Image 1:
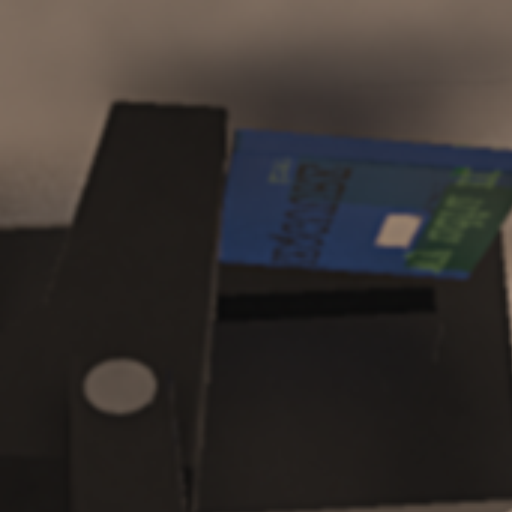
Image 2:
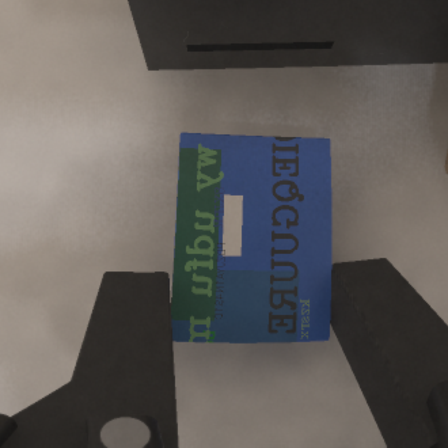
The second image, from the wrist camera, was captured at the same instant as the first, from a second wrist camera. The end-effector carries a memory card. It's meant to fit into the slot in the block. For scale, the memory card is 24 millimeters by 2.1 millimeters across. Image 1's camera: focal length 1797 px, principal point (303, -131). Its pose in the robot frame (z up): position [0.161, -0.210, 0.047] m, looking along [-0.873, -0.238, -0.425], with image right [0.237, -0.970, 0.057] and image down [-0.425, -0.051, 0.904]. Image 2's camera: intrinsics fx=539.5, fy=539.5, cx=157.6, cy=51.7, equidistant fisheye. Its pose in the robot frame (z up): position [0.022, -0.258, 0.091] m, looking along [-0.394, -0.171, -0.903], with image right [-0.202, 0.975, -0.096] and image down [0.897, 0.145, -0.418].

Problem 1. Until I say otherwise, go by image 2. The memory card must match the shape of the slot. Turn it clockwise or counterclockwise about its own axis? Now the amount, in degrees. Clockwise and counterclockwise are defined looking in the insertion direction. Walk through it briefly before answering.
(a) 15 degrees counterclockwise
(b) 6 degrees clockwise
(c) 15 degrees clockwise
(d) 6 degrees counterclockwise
Across its leading end, its midline runs from (180, 133) to (328, 139)
Matched to the slot, that would run from (180, 135) to (330, 137)
So it's rolled about 6° clockwise
Answer: d

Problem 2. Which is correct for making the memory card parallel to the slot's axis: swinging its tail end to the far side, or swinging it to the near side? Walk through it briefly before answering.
If it were straight, the memory card would be seen about 74° from end-on
It's seen about 76° from end-on
Its tail end leans 76 - 74 = 2° to the far side, so its leading end points to the near side
Answer: near side

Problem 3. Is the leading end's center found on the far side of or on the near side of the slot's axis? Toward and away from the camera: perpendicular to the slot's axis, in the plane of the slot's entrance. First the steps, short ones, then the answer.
Image 2: leading end at (256, 137), slot at (260, 46)
Image 1: leading end at (340, 259), slot at (315, 304)
Let g be the gap along the axis, d the offset away from image 2's camera, and s the offset to the right in image 2
s ≈ -1.6 mm
In image 2 it looks 14.2 mm out along the axis: 0.91 g + 0.42 d = 14.2
In image 1 it looks 4.6 mm out along the axis: 0.21 g + 0.88 d - 0.42 s = 4.6
Solving: g = 15.2 mm, d = 0.8 mm
Answer: far side

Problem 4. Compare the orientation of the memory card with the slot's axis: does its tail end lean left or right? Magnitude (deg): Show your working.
Leading end at (256, 137)
30 mm back along its center line: (250, 329)
If it were straight, that would be at (259, 330)
The difference has a component of 8.8 px left
At about 6.77 px/mm, that's 8.8 / 6.77 = 1.3 mm
Its tail end leans asin(1.3 / 30) = 2° that way, so its leading end points right
Answer: left, 2 degrees
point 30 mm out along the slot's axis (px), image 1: (336, 231)
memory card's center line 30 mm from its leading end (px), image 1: (382, 159)
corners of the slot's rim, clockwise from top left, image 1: (193, 296), (434, 285), (436, 312), (194, 323)
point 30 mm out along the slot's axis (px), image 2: (269, 229)
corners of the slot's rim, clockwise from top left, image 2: (186, 44), (334, 41), (331, 48), (187, 51)
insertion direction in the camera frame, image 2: [0.02, -0.91, 0.42]
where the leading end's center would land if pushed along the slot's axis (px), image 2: (251, 49)
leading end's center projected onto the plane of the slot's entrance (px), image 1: (329, 293)

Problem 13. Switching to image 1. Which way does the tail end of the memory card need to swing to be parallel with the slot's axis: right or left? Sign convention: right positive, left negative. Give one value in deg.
-2
